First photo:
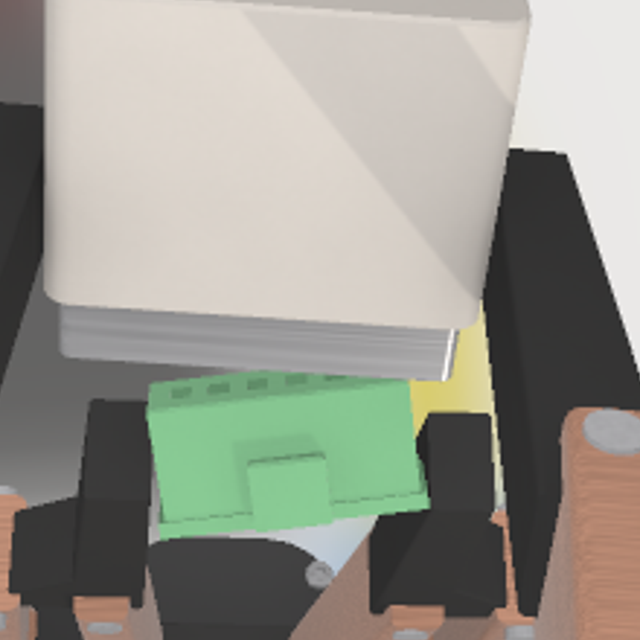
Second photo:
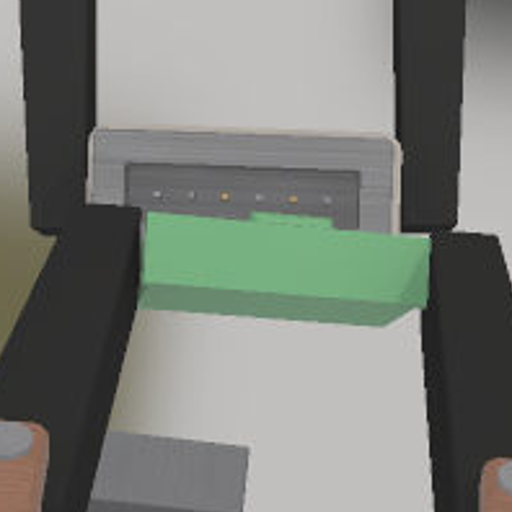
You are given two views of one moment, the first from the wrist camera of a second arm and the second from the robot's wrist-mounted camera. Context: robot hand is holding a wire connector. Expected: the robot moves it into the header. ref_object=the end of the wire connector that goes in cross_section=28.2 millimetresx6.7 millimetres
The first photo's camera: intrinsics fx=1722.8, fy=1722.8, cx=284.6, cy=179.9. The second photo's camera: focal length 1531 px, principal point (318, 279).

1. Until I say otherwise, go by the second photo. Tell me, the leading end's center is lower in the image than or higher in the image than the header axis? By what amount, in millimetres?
Lower, 11.4 mm
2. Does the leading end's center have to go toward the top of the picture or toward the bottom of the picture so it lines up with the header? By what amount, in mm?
Up, 11.4 mm
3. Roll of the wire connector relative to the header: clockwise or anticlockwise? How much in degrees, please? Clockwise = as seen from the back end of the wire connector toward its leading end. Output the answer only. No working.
Clockwise, 2 degrees
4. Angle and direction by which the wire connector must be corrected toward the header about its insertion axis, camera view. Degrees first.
2° counterclockwise
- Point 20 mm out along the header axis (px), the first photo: (243, 474)
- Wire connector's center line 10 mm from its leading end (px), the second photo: (279, 271)
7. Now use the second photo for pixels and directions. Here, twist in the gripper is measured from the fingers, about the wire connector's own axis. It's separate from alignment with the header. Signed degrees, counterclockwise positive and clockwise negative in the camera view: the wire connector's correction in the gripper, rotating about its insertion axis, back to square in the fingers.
-2°
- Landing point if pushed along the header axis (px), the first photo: (289, 256)
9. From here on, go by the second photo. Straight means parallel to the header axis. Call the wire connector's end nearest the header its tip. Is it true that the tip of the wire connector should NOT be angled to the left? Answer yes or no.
yes
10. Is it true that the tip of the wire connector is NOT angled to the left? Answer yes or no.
no
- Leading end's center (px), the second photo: (261, 289)
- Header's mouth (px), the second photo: (241, 196)
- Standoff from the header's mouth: 16.7 mm
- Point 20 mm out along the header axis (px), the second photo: (236, 185)
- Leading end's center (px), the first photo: (276, 381)
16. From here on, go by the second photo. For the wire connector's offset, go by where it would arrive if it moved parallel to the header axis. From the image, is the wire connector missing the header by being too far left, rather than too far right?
No
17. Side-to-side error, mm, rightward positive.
2.7 mm
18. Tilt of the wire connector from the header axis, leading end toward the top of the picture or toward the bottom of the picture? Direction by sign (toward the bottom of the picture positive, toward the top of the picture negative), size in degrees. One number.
+11
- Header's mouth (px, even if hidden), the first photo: (257, 321)
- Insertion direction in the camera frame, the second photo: [-0.02, 0.01, 1.00]
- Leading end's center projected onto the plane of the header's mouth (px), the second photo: (264, 289)
